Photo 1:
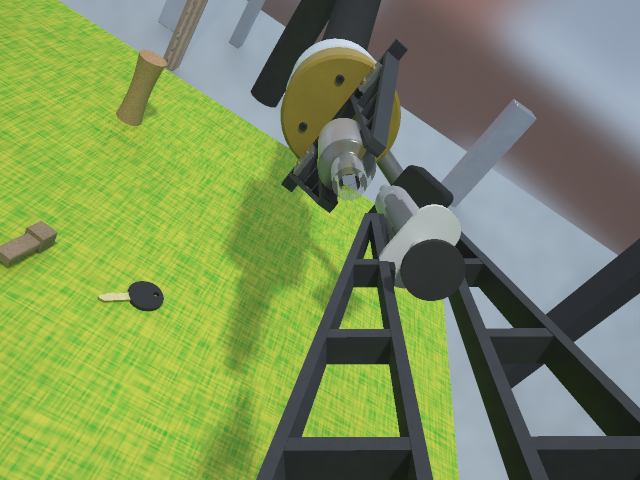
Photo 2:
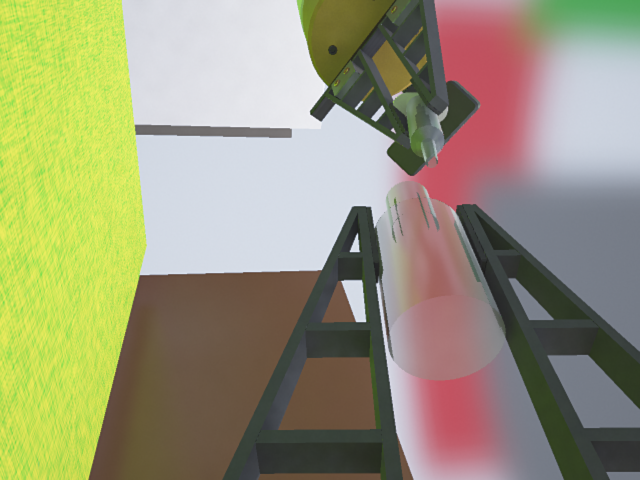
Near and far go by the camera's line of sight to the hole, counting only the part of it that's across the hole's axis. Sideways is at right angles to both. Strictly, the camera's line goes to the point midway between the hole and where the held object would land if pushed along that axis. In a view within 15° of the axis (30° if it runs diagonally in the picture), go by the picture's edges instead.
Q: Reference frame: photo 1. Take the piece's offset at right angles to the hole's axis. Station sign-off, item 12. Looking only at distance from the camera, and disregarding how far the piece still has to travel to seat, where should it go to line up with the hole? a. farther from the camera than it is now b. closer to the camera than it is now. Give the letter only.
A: b

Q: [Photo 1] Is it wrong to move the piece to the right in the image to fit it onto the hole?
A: Yes

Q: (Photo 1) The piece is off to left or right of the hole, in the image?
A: Right

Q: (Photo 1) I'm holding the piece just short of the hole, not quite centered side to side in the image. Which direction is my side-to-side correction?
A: Leftward.

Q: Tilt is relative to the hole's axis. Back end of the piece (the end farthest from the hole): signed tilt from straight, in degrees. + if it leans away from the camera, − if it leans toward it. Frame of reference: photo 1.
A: -6.7°

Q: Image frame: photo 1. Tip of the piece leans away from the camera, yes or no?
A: Yes

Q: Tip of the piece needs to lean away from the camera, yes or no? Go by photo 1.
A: No

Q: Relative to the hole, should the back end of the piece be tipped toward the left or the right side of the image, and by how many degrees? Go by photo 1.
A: Toward the left side, 2.4 degrees
